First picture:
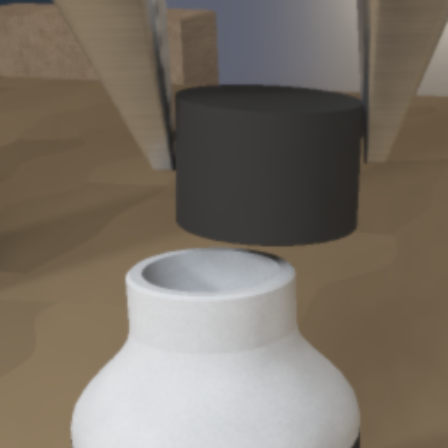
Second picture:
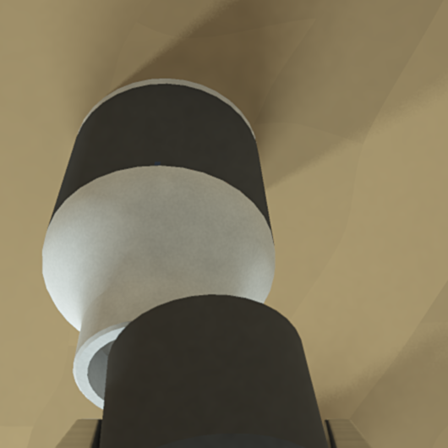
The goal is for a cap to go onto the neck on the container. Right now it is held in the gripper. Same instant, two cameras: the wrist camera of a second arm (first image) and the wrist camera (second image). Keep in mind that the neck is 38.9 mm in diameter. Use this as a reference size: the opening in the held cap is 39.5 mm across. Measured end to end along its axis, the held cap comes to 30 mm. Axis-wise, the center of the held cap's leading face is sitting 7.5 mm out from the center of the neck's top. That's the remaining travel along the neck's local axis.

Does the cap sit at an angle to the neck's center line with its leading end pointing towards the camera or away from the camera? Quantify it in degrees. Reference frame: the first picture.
Towards, 1 degree
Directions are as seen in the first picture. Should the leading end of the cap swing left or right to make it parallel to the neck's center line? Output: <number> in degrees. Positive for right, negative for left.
3
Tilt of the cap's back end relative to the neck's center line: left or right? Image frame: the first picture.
Right
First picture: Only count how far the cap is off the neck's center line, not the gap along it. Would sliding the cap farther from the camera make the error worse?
Yes
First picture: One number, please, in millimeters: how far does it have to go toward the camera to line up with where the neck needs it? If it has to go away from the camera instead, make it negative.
+13.5 mm
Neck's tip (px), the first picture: (211, 270)
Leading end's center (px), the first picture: (267, 222)
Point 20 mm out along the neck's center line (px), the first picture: (207, 186)
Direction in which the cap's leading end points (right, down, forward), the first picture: [-0.06, 0.94, 0.33]
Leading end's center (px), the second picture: (206, 364)
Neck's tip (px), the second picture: (152, 375)
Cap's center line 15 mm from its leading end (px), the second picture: (211, 427)
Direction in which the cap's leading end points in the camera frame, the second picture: [-0.08, -0.50, 0.86]
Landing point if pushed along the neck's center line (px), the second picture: (205, 336)
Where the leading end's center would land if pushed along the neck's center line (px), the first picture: (268, 252)
